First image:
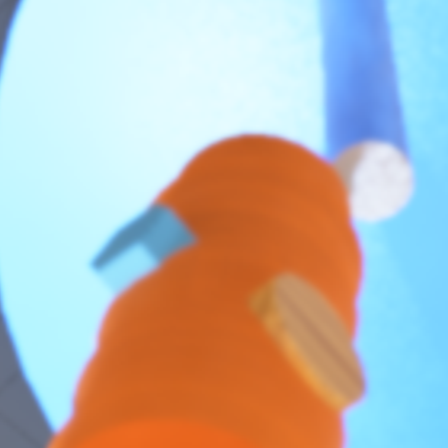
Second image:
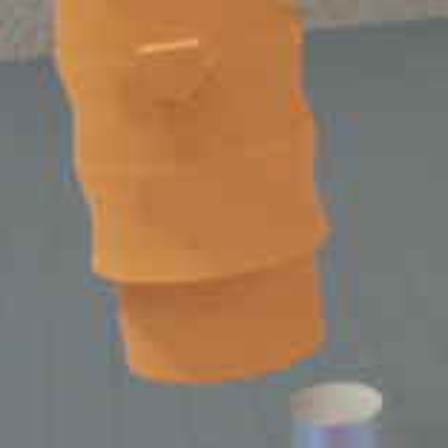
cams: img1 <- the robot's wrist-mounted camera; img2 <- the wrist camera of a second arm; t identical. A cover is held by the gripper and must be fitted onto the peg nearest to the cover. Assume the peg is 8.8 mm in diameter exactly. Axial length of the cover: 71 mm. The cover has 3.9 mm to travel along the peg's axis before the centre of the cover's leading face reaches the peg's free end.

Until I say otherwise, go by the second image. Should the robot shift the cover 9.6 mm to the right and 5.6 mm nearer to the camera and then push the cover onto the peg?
Not yet. Tilt the cover's rear end 3° to the right and 4° nearer to the camera, pivoting on its leading end. Then make that move, and push it straight on.

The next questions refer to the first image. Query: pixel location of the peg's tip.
(369, 181)

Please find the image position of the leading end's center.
(259, 215)

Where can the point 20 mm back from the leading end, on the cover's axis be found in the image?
(234, 314)

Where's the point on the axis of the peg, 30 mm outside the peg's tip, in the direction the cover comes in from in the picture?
(385, 340)

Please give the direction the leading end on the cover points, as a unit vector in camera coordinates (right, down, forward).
[0.18, -0.41, 0.90]

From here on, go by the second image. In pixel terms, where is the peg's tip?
(334, 403)

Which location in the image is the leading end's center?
(226, 349)

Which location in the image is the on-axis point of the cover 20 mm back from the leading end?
(194, 141)

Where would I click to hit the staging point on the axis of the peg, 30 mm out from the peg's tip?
(311, 84)

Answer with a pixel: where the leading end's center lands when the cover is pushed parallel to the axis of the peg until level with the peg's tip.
(230, 386)

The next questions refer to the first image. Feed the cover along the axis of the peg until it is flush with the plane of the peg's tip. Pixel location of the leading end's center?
(259, 197)

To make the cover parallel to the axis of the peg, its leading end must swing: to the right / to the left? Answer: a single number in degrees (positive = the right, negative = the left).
-5

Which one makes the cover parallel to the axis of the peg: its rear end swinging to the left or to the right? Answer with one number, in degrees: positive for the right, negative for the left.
5
